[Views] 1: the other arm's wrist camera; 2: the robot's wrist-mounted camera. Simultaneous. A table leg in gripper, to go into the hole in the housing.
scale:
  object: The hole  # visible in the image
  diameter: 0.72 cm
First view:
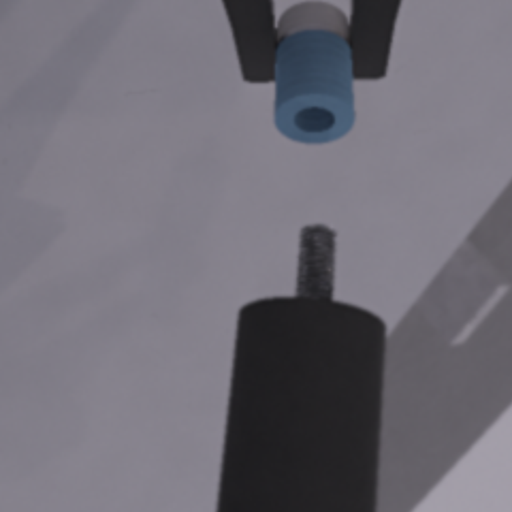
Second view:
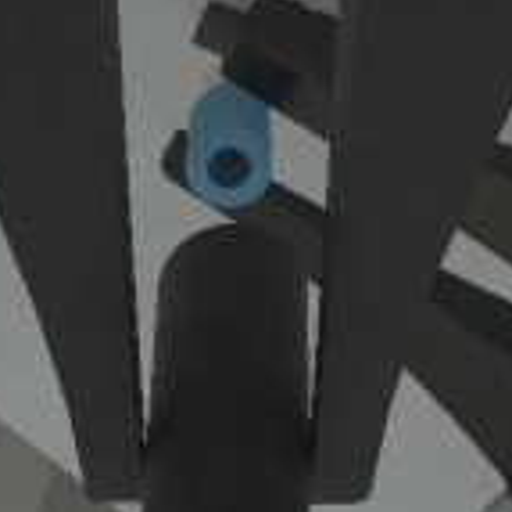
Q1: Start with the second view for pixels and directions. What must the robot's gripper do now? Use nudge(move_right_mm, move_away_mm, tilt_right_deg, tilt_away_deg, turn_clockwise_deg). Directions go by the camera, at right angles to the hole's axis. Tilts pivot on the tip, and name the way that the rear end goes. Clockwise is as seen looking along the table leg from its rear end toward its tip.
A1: nudge(-0.7, -1.0, 1, 7, 0)
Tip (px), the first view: (319, 231)
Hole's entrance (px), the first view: (314, 120)
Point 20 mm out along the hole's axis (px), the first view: (315, 221)
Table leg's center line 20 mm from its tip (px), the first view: (308, 365)
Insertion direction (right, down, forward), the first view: [0.02, -0.78, 0.63]
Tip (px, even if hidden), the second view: (233, 249)
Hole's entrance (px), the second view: (229, 168)
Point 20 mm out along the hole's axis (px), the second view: (229, 235)
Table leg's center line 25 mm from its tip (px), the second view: (231, 332)
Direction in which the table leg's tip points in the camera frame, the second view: [0.10, -0.61, 0.79]
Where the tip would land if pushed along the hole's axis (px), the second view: (233, 174)
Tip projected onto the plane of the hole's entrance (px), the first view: (317, 116)
